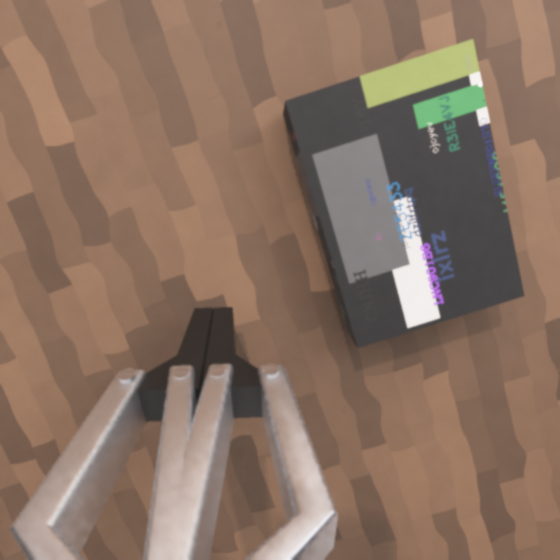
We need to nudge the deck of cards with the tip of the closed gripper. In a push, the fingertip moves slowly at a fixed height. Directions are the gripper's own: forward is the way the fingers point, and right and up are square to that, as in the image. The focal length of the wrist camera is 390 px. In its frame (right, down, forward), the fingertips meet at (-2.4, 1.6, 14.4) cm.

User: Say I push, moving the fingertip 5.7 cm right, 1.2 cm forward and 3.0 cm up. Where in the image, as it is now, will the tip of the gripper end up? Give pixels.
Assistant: (368, 229)

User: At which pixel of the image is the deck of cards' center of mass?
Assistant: (402, 204)

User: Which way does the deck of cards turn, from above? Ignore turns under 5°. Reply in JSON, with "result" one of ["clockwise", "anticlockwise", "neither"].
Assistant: {"result": "neither"}

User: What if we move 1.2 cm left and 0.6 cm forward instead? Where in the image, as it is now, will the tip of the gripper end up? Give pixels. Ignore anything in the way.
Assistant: (184, 313)
